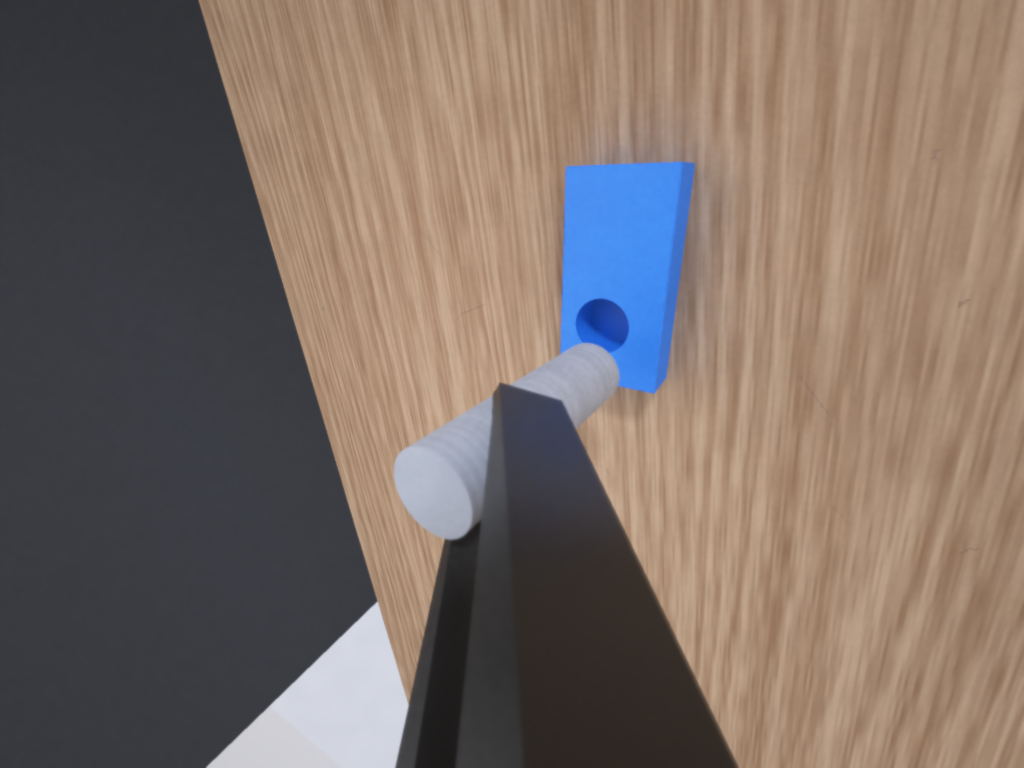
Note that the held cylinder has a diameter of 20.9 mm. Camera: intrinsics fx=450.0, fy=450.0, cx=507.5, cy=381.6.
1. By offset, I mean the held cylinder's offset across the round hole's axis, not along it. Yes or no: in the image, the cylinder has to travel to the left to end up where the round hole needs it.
Yes
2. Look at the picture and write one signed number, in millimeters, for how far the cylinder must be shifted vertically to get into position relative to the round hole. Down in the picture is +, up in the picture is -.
-8.0 mm
